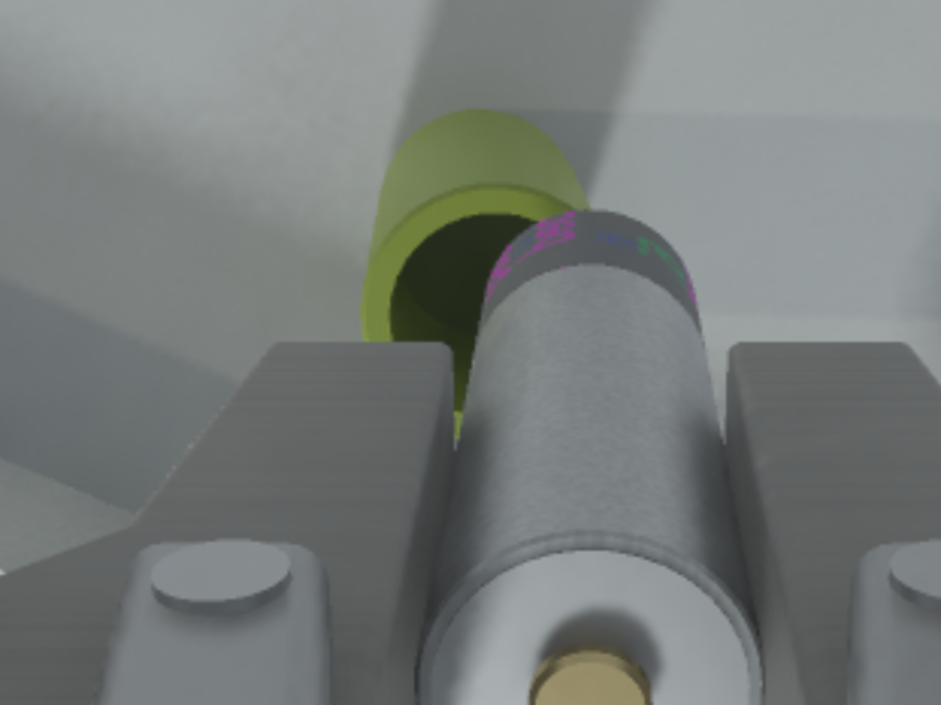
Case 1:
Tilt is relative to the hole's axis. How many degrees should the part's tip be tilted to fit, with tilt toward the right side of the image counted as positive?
-5°
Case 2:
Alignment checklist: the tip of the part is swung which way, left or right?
right
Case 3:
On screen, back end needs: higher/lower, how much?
Higher, 4°
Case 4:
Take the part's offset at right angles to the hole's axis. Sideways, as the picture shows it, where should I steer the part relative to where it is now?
Further left
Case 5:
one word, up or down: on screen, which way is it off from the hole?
up
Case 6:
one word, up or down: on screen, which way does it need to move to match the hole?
down
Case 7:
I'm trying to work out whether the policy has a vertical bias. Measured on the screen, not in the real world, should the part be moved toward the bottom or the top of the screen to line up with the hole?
Bottom
